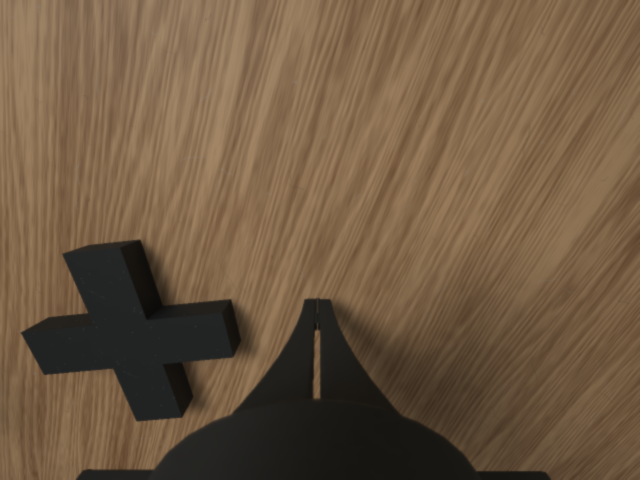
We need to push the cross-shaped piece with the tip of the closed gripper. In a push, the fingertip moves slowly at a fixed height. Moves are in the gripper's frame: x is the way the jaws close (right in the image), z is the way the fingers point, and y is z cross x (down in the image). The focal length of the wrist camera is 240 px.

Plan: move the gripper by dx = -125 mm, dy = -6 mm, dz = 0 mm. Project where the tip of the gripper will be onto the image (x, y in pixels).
[84, 289]

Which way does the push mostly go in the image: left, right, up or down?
left

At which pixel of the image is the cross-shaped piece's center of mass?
[138, 336]

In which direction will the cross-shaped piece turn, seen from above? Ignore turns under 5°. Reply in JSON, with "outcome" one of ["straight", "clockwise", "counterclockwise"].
{"outcome": "counterclockwise"}
